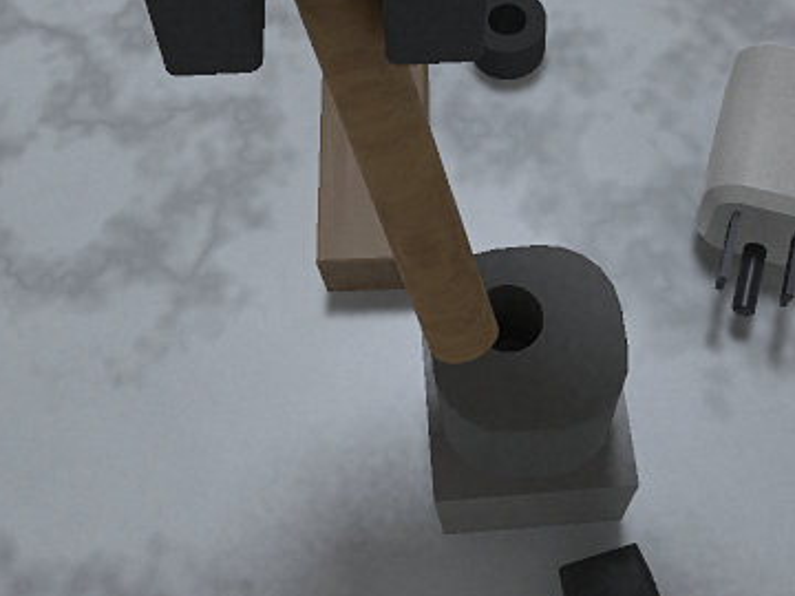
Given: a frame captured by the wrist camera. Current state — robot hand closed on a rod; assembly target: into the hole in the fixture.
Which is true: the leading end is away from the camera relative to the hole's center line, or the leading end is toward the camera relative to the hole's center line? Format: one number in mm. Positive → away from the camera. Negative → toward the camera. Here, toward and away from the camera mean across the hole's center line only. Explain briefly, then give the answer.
Leading end at (463, 337), hole at (507, 318)
Gap along the axis ≈ 10.8 mm
Pushed straight in, it lands at (465, 360)
Its miss has a component of 40.2 px toward the camera
Scale that way ≈ 6.25 px/mm
Offset = 40.2 / 6.25 = 6.4 mm
So: -6.4

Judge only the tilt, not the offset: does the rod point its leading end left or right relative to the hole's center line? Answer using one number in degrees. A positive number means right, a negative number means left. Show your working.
Leading end at (463, 337)
50 mm back along its center line: (353, 35)
If it were straight, that would be at (446, 181)
The difference has a component of 95.9 px left
At about 8.86 px/mm, that's 95.9 / 8.86 = 10.8 mm
Its rear end leans asin(10.8 / 50) = 12° that way, so its leading end points right
So: +12

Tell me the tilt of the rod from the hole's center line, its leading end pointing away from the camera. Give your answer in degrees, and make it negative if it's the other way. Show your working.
Leading end at (463, 337)
50 mm back along its center line: (353, 35)
If it were straight, that would be at (446, 181)
The difference has a component of 184.5 px away from the camera
At about 7.63 px/mm, that's 184.5 / 7.63 = 24.2 mm
Its rear end leans asin(24.2 / 50) = 29° that way, so its leading end points toward the camera
So: -29
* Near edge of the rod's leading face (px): (459, 362)
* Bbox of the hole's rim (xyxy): [472, 284, 543, 352]
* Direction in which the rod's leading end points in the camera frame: [0.29, 0.82, 0.50]
